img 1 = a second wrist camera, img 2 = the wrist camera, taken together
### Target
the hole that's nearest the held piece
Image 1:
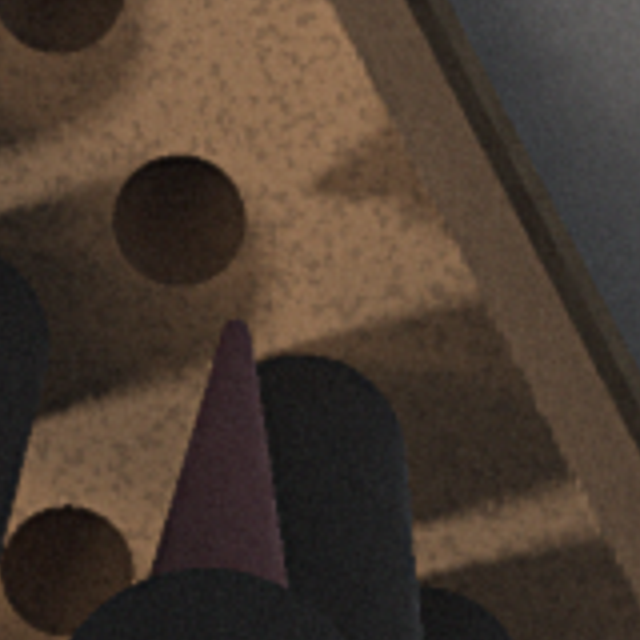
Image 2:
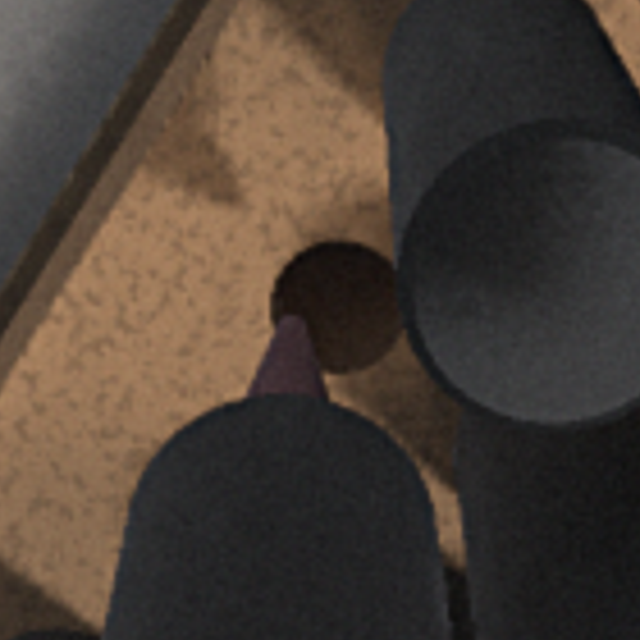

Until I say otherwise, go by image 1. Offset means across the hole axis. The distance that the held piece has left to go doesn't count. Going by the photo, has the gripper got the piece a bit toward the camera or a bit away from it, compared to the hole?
A bit toward the camera, 1.5 mm.
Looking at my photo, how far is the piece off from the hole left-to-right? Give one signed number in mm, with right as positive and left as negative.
+5.8 mm
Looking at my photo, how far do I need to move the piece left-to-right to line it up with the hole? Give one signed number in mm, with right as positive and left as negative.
-5.8 mm
